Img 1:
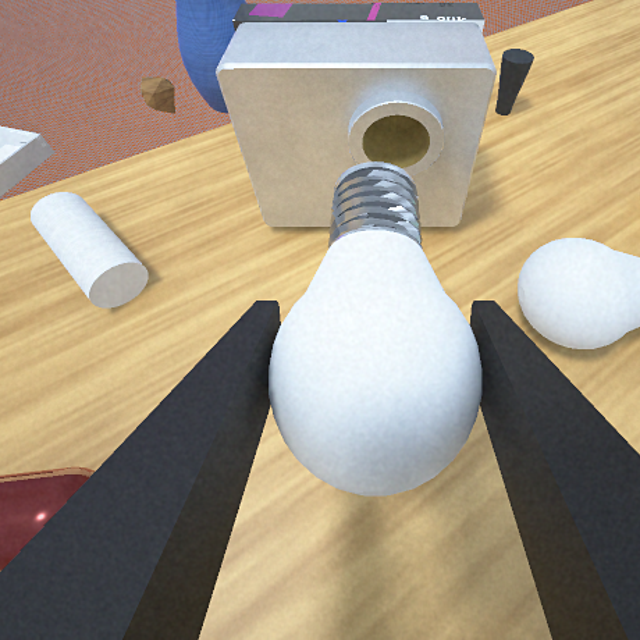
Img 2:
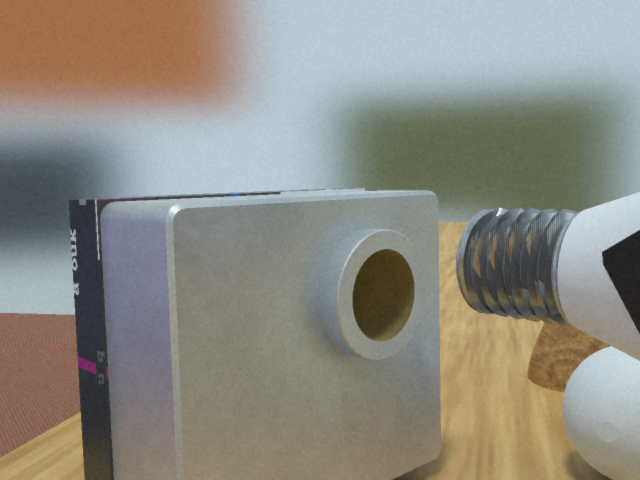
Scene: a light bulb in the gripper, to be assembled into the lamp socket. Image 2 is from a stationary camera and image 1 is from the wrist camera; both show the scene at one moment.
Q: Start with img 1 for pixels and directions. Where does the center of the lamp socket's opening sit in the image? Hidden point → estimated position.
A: (396, 143)
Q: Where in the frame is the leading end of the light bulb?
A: (375, 190)
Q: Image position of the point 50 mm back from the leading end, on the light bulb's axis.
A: (375, 349)
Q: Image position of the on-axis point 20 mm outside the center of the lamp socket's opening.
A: (397, 178)
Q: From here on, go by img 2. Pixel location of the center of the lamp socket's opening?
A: (384, 295)
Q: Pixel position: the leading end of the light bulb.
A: (485, 260)
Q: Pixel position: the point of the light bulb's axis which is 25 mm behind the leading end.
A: (583, 268)
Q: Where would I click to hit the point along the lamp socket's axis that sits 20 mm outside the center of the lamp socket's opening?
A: (439, 303)
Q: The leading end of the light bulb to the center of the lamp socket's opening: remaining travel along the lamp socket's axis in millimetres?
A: 40.2 mm
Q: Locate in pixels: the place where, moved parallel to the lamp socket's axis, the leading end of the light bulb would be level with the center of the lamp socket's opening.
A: (364, 250)
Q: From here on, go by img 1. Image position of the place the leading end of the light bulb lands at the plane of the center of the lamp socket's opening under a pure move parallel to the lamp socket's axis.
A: (375, 114)
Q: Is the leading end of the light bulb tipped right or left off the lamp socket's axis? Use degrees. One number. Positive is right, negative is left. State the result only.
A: 0
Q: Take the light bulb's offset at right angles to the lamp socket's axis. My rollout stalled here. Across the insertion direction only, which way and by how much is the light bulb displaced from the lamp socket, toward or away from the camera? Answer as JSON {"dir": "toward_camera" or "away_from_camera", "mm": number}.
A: {"dir": "toward_camera", "mm": 14.2}
